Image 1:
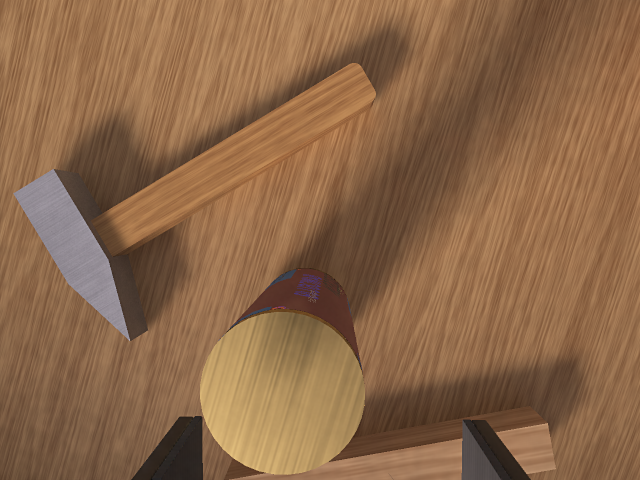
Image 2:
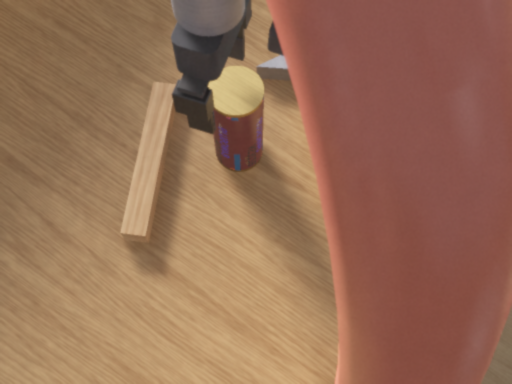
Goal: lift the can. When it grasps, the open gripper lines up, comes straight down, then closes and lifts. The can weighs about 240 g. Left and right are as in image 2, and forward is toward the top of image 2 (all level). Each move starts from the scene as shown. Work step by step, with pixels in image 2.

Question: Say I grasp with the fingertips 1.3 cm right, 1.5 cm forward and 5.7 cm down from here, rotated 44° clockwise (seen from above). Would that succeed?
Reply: Open fingertips: (200, 121) and (266, 92)
Their height above the table: 9.5 cm
Way in: clear.
The fingers overlap it by 3.9 cm from their tips.
Width at the pads: 5.2 cm
Once gripped, the pads press on it head-on.
Weight: about 240 g
Center of mass: (237, 122), 0.4 cm horizontally from the middle of where it's gripped
The pads can hold that.
Answer: Yes

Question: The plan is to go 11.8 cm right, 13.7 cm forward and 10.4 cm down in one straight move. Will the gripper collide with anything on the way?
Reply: Path of the gripper's tip: (217, 90) to (329, 30)
Height above the table: 15.2 cm to 4.9 cm
After 3.7 cm, a finger hits the can at (239, 114).
Answer: Yes.

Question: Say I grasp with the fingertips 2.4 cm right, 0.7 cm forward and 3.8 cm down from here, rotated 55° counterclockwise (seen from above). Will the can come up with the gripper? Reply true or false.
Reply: Open fingertips: (222, 77) and (267, 131)
Their height above the table: 11.5 cm
Way in: clear.
The fingers overlap it by 1.9 cm from their tips.
Width at the pads: 5.3 cm
Once gripped, the pads press on it head-on.
Weight: about 240 g
Center of mass: (237, 122), 0.4 cm horizontally from the middle of where it's gripped
The pads can hold that.
Answer: true

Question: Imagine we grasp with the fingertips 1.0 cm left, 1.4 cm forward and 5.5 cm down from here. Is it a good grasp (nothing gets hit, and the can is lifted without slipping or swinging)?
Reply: Open fingertips: (198, 138) and (223, 76)
Their height above the table: 9.8 cm
Way in: clear.
The fingers overlap it by 3.6 cm from their tips.
They meet a corner or a slope.
That's too steep for friction to hold.
Answer: No.

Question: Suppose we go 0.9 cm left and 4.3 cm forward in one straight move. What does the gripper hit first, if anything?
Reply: Path of the gripper's tip: (217, 90) to (209, 50)
Height above the table: 15.2 cm to 15.2 cm
Nothing is in the way.
Answer: Nothing

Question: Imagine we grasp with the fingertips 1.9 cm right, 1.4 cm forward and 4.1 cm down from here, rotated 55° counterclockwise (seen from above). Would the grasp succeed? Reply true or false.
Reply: Open fingertips: (217, 73) and (262, 126)
Their height above the table: 11.1 cm
Way in: clear.
The fingers overlap it by 2.3 cm from their tips.
Width at the pads: 5.2 cm
Once gripped, the pads press on it head-on.
Weight: about 240 g
Center of mass: (237, 122), 0.4 cm horizontally from the middle of where it's gripped
The pads can hold that.
Answer: true

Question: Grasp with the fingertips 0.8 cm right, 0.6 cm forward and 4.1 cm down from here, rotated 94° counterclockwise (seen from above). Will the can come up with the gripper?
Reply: Open fingertips: (192, 97) and (264, 115)
Their height above the table: 11.1 cm
Way in: clear.
The fingers overlap it by 2.3 cm from their tips.
Width at the pads: 5.3 cm
Once gripped, the pads press on it head-on.
Weight: about 240 g
Center of mass: (237, 122), 0.7 cm horizontally from the middle of where it's gripped
The pads can hold that.
Answer: Yes.
